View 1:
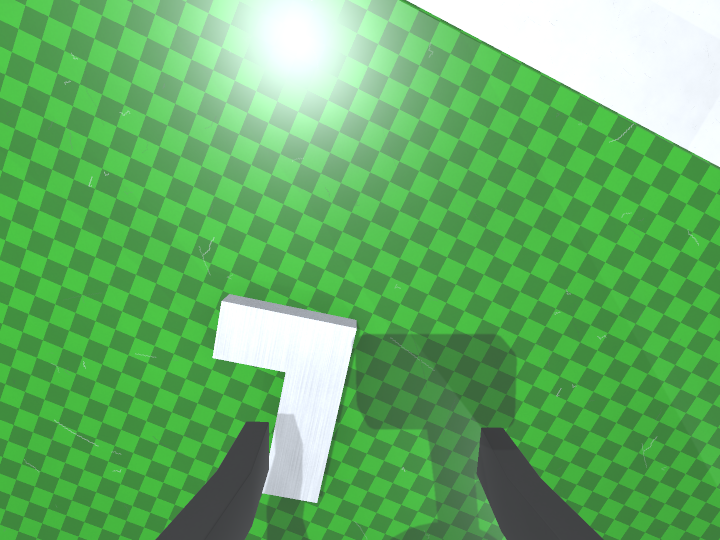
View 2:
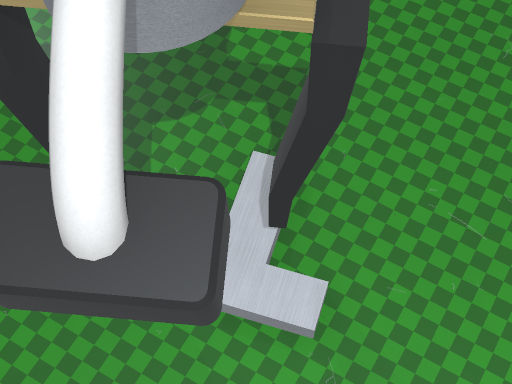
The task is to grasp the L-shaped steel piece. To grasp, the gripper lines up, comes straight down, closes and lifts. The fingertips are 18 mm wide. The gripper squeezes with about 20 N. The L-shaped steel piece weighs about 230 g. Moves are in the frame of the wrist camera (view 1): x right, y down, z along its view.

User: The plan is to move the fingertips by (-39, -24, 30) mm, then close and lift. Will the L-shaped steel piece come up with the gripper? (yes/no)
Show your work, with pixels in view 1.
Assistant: Open fingertips: (189, 356) and (363, 361)
Their height above the table: 7 mm
Way in: clear.
The fingers overlap it by 4 mm from their tips.
Width at the pads: 55 mm
Once gripped, the pads press on it head-on.
Weight: about 230 g
Center of mass: (295, 387), 15 mm horizontally from the middle of where it's gripped
The pads can hold that.
Answer: yes

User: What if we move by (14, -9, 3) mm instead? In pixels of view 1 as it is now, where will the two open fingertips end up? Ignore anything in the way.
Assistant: (312, 416) and (517, 421)

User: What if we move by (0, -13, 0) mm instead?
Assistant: (268, 407) and (477, 412)

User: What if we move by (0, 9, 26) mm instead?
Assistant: (282, 441) and (460, 445)

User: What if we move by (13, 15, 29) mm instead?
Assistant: (315, 452) and (489, 456)
